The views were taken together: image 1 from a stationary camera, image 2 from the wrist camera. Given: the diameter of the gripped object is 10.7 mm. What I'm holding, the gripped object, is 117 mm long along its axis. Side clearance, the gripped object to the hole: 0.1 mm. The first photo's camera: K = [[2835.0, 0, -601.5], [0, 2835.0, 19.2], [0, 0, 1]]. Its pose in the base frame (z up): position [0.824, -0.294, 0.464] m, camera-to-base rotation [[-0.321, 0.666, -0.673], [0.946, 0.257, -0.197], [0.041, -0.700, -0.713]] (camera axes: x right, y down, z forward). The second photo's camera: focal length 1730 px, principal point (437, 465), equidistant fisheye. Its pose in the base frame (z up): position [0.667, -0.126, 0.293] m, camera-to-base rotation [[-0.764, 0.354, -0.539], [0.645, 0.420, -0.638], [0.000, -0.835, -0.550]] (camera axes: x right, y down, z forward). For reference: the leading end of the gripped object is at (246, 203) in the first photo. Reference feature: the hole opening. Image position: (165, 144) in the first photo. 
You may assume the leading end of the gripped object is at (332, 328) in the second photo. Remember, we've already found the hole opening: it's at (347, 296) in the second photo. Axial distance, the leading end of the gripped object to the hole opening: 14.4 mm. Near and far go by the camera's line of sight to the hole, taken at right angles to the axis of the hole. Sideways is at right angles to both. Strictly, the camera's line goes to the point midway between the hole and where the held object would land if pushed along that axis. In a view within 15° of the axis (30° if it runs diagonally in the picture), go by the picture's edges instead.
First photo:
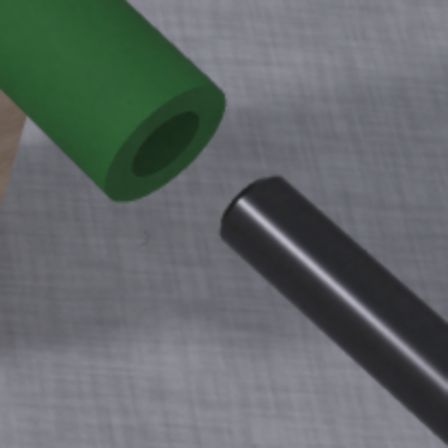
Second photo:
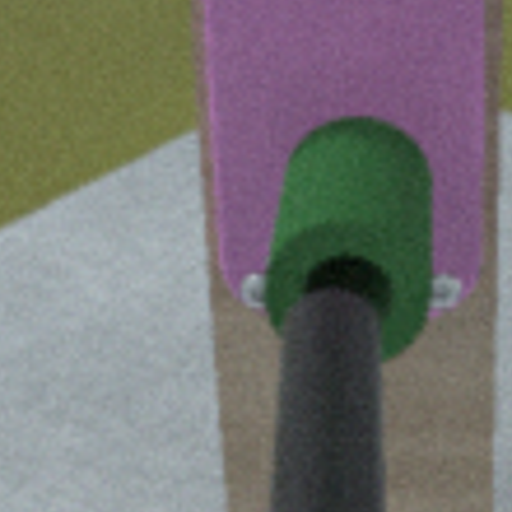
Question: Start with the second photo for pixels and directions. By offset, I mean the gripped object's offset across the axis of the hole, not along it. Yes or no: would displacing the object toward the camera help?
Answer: No
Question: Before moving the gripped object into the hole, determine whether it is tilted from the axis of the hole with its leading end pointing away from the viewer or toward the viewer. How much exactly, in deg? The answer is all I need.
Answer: 0°
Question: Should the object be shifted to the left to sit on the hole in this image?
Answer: No
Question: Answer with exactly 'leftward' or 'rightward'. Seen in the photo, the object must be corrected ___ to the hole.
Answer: rightward
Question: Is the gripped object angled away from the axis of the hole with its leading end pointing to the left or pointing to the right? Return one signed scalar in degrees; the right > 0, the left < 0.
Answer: -2
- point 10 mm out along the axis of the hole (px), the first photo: (219, 196)
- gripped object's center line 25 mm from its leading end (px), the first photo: (399, 340)
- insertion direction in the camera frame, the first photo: [-0.52, -0.63, 0.58]
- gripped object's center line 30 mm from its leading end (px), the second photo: (328, 484)
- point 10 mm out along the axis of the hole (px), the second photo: (343, 338)
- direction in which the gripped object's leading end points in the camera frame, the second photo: [-0.04, -0.55, 0.84]
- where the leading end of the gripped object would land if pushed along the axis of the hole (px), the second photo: (338, 268)
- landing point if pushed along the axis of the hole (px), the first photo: (167, 127)
